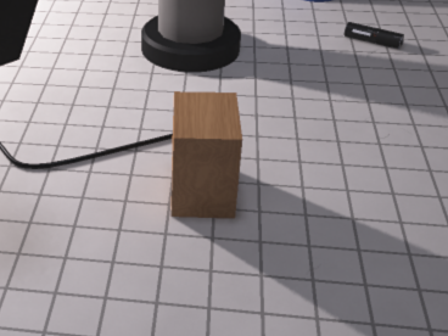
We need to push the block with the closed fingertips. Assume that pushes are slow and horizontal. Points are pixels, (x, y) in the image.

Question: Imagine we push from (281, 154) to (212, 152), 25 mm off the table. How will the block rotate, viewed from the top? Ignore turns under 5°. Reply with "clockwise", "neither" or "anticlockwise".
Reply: anticlockwise
